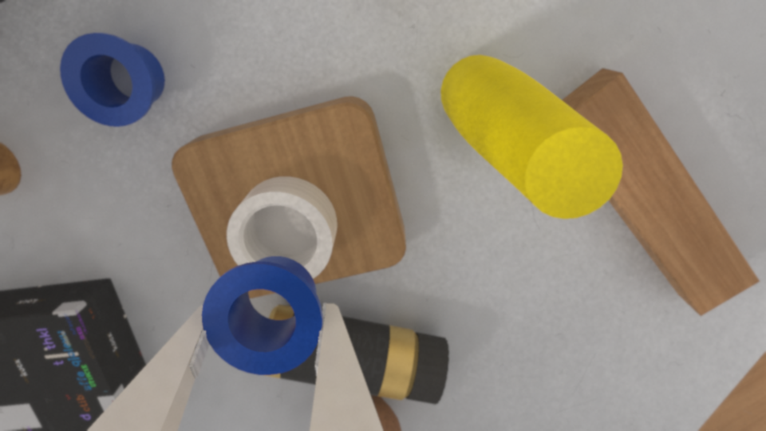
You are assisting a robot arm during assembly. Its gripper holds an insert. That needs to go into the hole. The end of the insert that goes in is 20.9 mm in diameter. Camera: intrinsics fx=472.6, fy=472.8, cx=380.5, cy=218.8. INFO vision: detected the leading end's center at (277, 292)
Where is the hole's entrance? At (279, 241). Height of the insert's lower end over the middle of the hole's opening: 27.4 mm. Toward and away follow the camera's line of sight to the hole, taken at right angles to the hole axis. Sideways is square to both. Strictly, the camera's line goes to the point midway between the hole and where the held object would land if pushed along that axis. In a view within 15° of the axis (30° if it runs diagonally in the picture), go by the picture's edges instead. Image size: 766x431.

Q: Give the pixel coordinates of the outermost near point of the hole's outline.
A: (293, 210)
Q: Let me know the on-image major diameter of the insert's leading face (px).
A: 78 px
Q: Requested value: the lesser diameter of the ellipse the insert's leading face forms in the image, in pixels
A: 71 px
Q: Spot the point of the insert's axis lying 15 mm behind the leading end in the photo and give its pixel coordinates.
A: (264, 316)
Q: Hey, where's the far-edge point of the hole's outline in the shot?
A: (266, 270)
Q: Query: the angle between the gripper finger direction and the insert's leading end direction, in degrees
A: 24°
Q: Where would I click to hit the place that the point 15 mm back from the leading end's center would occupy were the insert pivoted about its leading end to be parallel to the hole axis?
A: (264, 326)
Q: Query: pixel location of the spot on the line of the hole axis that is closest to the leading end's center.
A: (257, 285)
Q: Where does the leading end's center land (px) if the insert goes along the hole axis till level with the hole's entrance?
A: (296, 247)
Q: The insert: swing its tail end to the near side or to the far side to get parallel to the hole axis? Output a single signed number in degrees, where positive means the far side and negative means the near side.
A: +9
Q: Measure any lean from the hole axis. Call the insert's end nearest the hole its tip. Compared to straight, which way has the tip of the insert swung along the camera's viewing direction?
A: Away from the camera
